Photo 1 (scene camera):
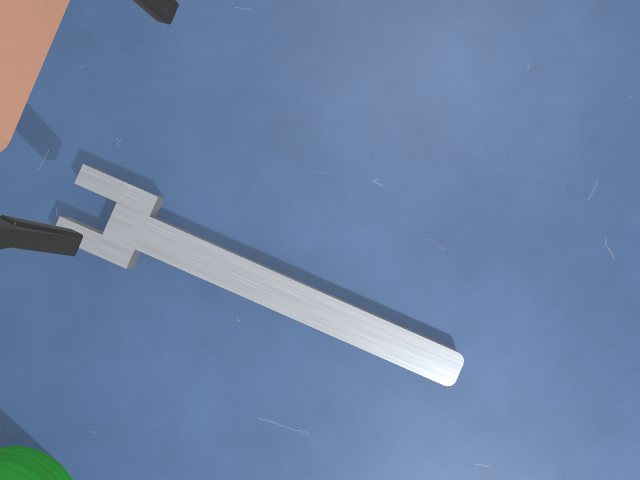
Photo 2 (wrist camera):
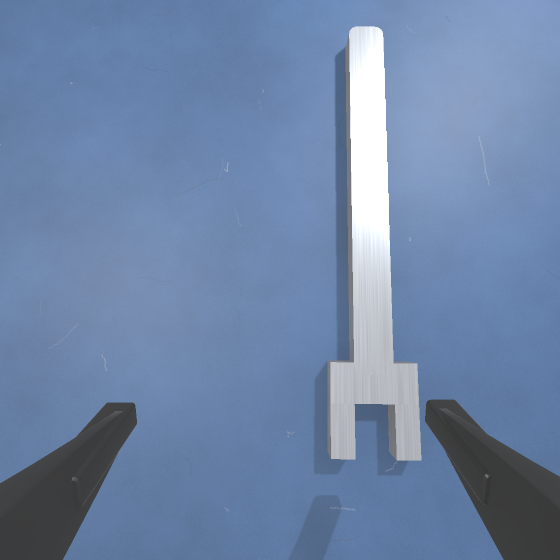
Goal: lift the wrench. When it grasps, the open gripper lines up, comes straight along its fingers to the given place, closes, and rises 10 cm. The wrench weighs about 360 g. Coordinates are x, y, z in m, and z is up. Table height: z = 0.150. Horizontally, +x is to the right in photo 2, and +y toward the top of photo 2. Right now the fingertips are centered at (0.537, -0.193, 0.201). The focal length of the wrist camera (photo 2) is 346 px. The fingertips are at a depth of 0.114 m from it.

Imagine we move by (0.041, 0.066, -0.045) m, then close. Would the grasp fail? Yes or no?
No

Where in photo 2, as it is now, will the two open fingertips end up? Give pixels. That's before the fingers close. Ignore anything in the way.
(267, 250) and (461, 248)
